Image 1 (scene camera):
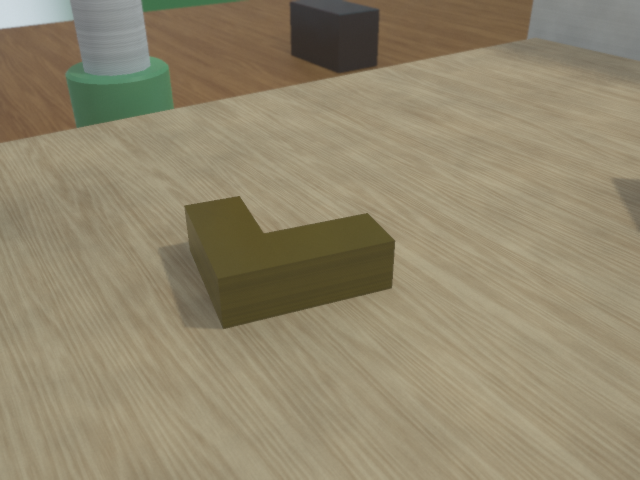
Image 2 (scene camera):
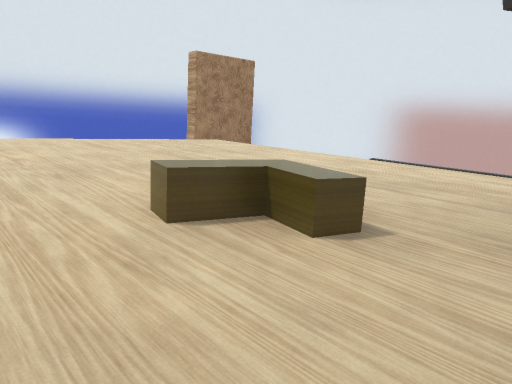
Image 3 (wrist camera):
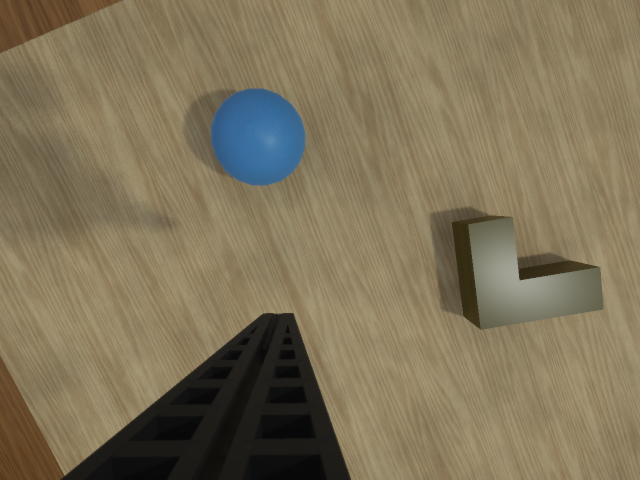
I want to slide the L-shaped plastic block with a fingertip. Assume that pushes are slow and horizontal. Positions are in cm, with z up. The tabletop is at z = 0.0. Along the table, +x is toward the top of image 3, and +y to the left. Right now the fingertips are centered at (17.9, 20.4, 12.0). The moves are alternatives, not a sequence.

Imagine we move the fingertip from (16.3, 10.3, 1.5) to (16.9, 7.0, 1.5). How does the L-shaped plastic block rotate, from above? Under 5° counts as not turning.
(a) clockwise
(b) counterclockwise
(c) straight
c

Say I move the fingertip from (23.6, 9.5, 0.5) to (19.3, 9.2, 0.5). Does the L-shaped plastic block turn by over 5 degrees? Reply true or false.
true

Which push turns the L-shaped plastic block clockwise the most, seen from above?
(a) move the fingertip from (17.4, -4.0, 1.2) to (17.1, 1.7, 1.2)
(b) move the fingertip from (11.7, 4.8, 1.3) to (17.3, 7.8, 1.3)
(b)
